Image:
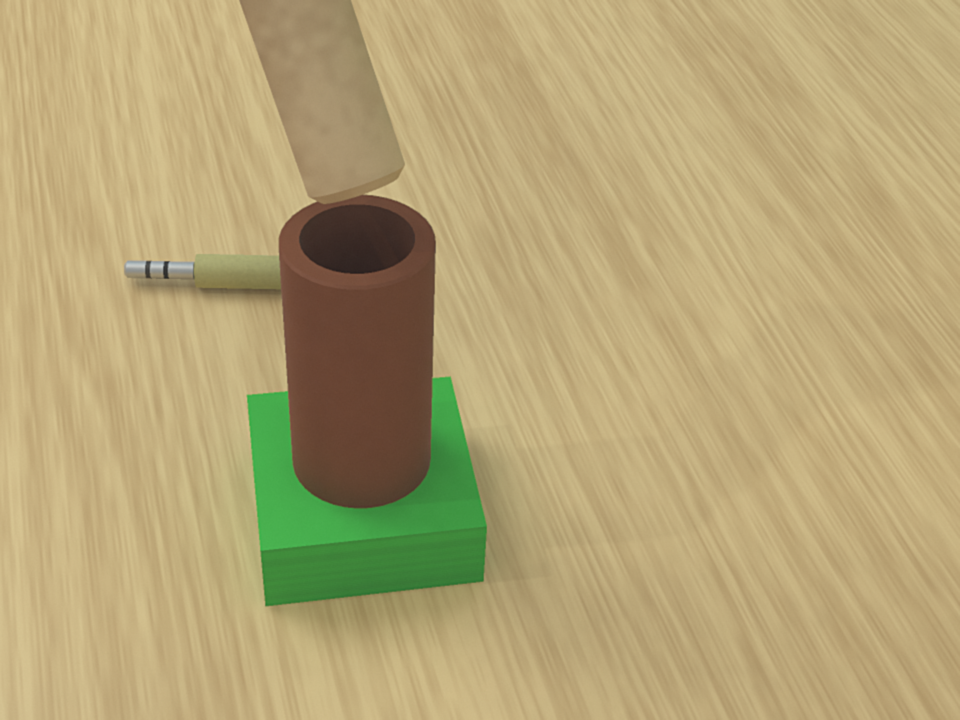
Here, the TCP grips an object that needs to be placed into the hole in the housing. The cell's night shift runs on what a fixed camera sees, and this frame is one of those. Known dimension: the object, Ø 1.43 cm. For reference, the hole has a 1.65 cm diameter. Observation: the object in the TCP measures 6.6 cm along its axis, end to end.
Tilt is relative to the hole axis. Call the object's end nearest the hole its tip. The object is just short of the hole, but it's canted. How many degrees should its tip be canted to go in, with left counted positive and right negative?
+18°
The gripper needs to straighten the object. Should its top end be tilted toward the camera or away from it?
toward
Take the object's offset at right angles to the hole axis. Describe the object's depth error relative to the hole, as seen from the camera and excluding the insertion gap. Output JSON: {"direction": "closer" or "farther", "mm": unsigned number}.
{"direction": "farther", "mm": 1.5}
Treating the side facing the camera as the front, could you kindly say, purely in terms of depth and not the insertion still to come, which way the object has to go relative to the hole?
Toward the front
